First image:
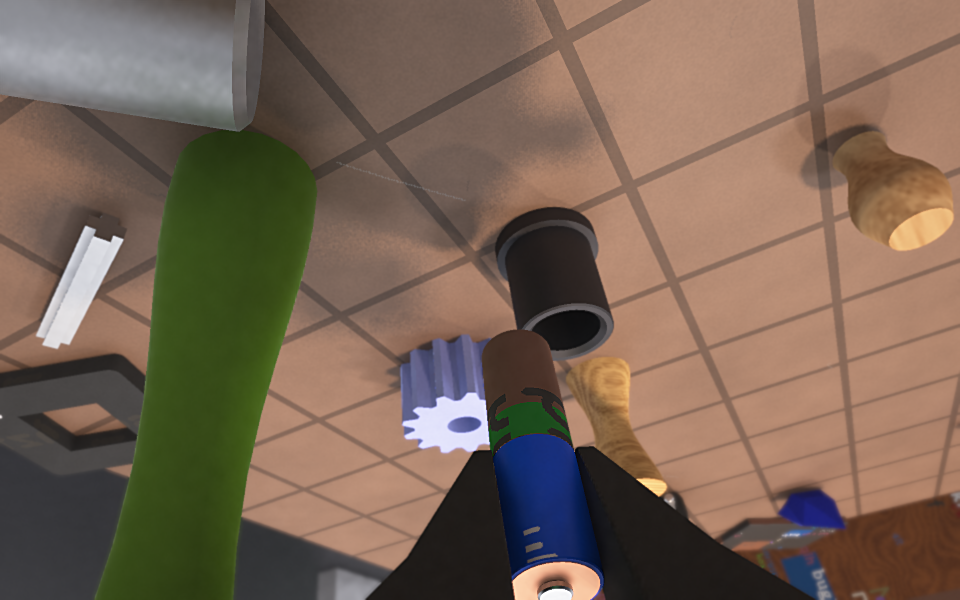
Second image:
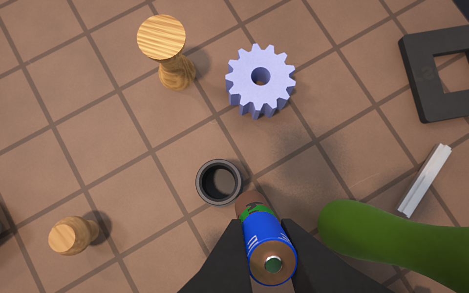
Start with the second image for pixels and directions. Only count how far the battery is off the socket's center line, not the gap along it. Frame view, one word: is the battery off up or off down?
down

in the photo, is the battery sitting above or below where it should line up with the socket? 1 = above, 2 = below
2

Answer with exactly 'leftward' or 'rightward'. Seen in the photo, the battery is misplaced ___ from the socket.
rightward

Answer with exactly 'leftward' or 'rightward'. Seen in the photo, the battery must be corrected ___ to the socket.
leftward

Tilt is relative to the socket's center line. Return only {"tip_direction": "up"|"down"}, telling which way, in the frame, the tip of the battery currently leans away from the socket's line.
{"tip_direction": "up"}

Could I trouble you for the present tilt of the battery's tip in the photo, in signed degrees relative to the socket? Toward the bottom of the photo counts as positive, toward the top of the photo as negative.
-15.6°

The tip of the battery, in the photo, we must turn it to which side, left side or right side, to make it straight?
right

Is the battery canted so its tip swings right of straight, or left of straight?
Left
